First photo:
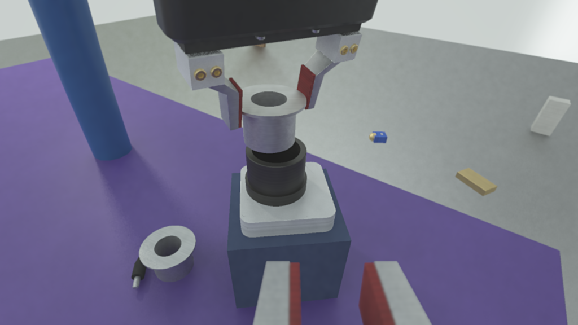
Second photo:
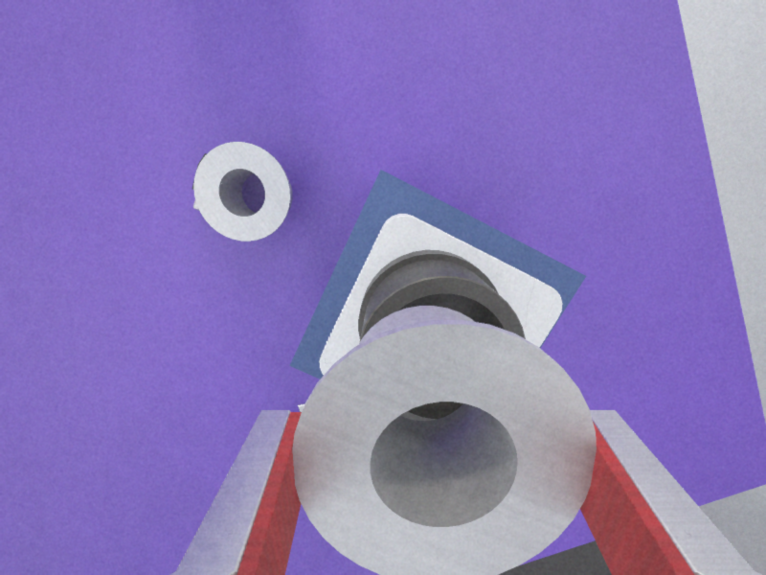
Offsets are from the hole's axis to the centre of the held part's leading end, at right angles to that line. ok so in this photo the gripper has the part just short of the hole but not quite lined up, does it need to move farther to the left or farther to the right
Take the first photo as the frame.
farther to the right
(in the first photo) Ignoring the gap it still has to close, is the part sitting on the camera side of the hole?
Yes
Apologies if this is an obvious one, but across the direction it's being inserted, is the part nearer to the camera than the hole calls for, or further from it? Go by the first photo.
nearer
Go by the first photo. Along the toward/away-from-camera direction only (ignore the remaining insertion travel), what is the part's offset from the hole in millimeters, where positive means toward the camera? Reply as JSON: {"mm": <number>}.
{"mm": 2.9}
